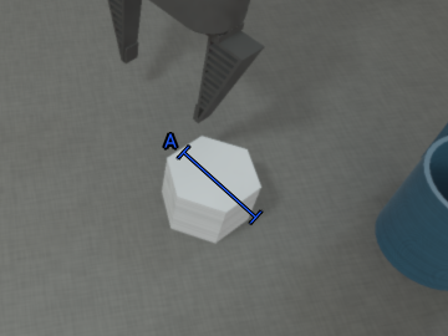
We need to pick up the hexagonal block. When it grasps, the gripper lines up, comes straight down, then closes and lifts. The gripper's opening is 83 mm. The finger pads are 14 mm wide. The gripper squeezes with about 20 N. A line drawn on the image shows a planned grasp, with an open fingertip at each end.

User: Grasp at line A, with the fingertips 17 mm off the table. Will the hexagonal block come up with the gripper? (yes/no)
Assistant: yes
